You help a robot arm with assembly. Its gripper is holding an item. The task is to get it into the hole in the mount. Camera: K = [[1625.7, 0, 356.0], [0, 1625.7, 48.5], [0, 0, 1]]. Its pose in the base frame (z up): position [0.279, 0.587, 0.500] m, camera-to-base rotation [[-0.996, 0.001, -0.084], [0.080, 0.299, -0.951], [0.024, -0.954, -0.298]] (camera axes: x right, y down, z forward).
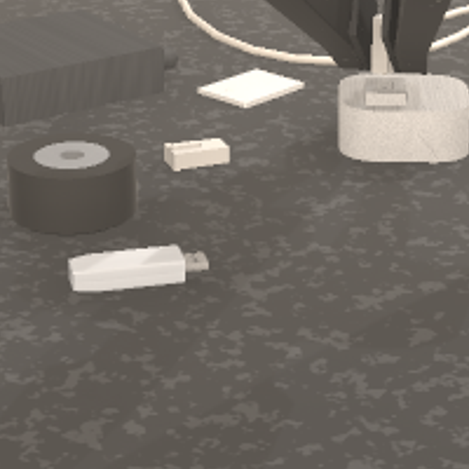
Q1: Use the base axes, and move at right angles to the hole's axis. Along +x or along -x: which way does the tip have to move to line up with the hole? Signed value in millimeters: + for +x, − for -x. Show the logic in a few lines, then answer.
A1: Move right ≈ 0.2 mm, along [-0.99, 0.11, 0.00]
Move farther from the camera ≈ -3.6 mm, along [-0.11, -0.99, 0.00]
x: 0.2 × -0.99 + -3.6 × -0.11 = 0.2 mm
Answer: 0.2
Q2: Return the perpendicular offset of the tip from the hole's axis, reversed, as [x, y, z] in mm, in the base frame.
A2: [0.2, 3.6, 0.0]
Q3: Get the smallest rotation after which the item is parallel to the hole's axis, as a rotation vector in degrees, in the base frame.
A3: [-7, 0, 0]
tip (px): (385, 72)
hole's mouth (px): (385, 85)
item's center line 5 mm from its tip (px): (385, 57)
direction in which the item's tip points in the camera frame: [-0.02, 0.98, 0.18]
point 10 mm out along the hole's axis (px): (386, 56)
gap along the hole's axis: 3.4 mm
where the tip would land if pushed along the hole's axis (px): (384, 81)
